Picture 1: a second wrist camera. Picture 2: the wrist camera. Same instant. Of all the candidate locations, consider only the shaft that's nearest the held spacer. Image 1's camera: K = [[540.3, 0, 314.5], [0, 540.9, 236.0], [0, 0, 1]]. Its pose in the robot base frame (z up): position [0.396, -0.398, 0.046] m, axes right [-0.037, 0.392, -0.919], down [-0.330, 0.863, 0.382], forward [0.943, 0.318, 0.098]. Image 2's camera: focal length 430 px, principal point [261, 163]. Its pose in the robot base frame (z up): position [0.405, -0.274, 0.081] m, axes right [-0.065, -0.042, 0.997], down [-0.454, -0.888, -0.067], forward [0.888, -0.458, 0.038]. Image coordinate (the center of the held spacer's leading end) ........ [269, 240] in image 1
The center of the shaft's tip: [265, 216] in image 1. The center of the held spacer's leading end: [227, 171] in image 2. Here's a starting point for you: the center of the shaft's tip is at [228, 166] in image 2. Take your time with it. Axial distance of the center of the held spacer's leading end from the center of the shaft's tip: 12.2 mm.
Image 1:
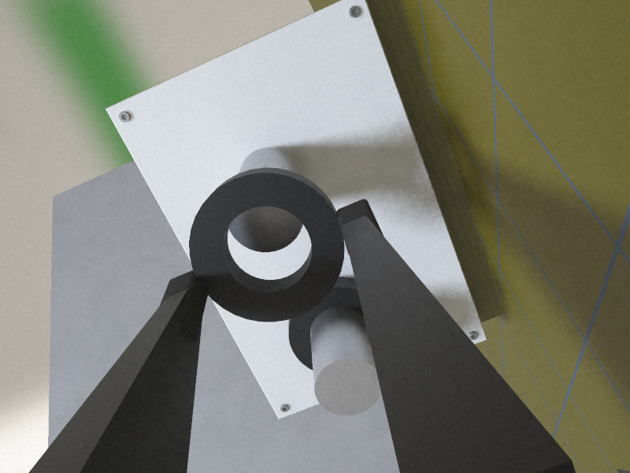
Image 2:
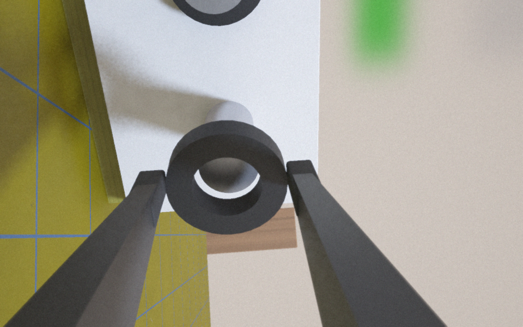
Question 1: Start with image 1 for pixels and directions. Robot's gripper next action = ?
Tilt the held spacer's tail end 3 degrees right and 5 degrees away from the camera, pivoting on its leading end. Shift the held spacer 2.2 mm left and 3.2 mm toward the camera. Then slide it straight on.
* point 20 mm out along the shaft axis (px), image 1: [262, 238]
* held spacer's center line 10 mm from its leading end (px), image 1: [267, 249]
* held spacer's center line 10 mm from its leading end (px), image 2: [227, 186]
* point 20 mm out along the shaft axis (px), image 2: [228, 190]
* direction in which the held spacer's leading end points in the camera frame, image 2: [-0.07, -0.52, 0.85]
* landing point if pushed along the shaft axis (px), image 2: [227, 158]
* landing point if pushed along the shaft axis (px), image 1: [270, 226]
